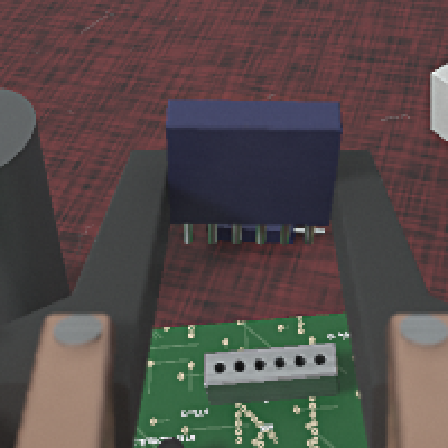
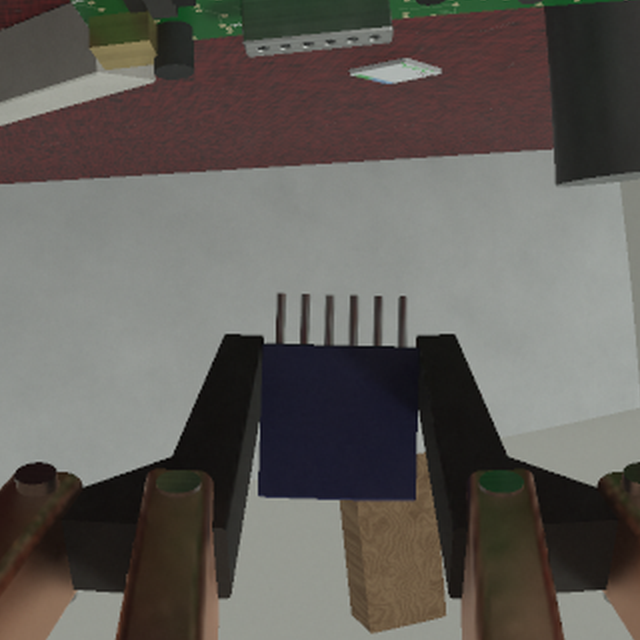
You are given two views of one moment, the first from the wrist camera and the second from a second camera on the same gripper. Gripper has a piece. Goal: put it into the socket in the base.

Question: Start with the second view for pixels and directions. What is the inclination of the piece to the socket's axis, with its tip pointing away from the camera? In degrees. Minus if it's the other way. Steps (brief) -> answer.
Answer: If it were straight, the piece would be seen about 82° from end-on
It's seen about 82° from end-on
Its tail end leans 82 - 82 = 0°
So: 0
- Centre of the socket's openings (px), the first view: (269, 363)
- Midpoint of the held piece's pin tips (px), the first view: (248, 240)
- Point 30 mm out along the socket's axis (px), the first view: (254, 274)
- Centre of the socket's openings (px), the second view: (318, 43)
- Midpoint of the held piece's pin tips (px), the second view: (342, 295)
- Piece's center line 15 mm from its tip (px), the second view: (339, 399)
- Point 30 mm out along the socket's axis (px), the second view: (336, 231)
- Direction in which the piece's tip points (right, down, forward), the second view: [0.03, -0.96, 0.28]
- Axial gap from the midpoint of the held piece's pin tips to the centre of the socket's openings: 39.6 mm
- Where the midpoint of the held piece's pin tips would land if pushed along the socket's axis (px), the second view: (318, 43)
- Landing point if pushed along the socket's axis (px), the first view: (269, 363)

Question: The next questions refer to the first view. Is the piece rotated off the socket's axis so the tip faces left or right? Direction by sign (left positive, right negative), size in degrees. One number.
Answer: 7

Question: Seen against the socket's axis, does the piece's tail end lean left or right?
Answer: Right
